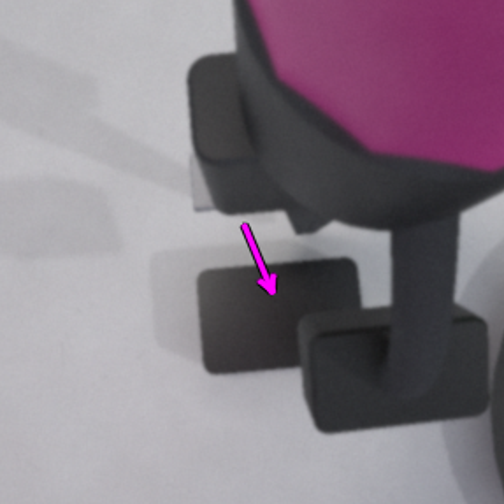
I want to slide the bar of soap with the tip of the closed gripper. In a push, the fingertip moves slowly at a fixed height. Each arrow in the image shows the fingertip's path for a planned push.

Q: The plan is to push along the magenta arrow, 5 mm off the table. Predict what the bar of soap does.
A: It slides along with almost no turn.
